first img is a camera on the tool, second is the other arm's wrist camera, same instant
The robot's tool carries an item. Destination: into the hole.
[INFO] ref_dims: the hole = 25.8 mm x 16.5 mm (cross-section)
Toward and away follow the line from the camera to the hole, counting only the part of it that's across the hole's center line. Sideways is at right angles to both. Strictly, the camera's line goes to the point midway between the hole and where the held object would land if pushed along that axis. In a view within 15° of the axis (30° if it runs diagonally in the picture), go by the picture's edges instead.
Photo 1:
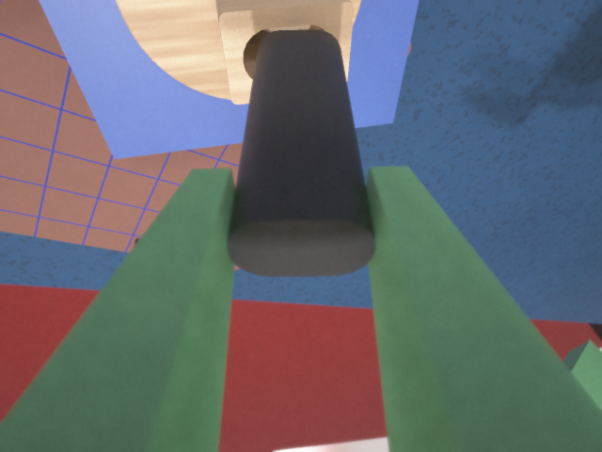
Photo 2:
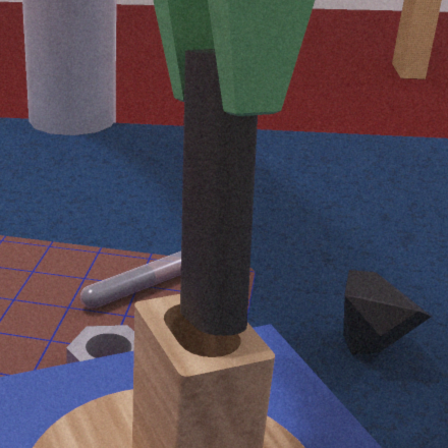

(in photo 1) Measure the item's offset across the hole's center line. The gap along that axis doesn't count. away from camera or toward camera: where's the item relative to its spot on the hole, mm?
toward camera, 1.3 mm
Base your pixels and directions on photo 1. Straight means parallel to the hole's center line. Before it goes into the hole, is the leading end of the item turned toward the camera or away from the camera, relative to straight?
away
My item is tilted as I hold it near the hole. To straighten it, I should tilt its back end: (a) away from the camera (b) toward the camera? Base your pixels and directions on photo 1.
a
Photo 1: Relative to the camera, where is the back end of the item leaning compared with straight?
Toward the camera
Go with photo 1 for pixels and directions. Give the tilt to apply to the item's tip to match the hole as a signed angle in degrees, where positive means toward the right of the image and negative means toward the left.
-9°
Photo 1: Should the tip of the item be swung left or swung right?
It should be swung left.
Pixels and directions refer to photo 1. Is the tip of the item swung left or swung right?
It's swung right.
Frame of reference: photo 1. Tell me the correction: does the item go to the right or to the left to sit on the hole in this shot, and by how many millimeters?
To the left, 2.6 millimeters
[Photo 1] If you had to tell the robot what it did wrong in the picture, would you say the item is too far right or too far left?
I'd say it's too far right.
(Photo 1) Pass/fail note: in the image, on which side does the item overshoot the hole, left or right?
Right
